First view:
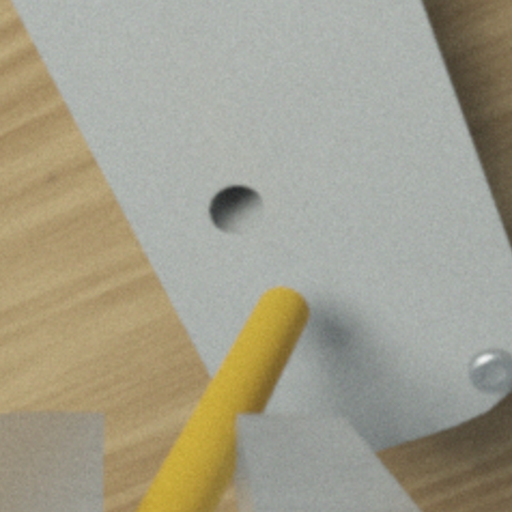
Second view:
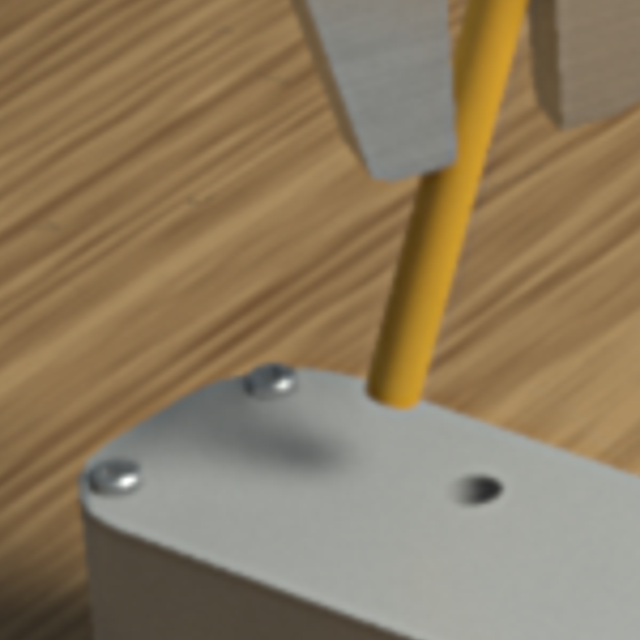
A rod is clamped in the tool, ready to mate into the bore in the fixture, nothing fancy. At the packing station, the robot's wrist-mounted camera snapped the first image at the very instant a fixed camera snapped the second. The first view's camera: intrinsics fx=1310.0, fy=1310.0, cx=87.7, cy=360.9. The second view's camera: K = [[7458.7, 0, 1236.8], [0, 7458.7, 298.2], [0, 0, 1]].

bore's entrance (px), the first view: (236, 210)
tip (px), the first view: (283, 311)
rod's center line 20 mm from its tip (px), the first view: (227, 415)
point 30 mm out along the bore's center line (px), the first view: (249, 399)
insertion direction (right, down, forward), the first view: [0.06, -0.56, 0.83]
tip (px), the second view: (391, 394)
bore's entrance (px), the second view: (472, 490)
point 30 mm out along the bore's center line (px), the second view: (448, 179)
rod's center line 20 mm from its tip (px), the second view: (446, 191)
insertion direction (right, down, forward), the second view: [0.02, 0.88, 0.48]
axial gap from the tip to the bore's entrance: 8 mm
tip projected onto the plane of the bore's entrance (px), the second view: (398, 472)
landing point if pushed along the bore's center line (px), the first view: (278, 268)
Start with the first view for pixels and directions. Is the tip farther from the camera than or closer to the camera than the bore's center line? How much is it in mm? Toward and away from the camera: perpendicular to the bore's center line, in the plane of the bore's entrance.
7 mm farther
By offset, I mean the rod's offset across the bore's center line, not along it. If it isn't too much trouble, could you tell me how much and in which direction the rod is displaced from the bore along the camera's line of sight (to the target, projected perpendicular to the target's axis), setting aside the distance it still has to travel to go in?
7 mm away from the camera
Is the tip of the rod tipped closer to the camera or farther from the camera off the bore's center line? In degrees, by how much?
9° farther
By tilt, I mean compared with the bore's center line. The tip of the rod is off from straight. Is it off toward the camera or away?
away
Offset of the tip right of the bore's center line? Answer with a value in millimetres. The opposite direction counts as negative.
3
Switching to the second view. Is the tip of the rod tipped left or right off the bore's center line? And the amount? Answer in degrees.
17° left
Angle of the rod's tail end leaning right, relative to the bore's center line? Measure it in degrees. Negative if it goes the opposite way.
17
